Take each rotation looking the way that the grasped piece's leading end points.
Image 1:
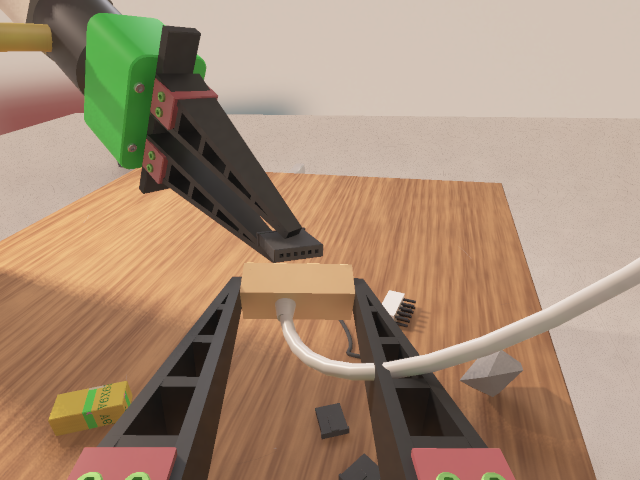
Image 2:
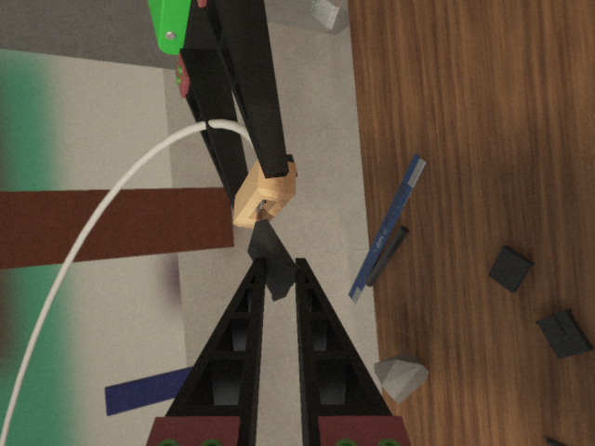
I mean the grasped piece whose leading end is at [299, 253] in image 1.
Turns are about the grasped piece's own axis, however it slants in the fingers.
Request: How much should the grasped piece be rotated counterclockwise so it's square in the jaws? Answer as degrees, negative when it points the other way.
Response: +14

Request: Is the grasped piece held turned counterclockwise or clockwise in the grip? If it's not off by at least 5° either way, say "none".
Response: Clockwise
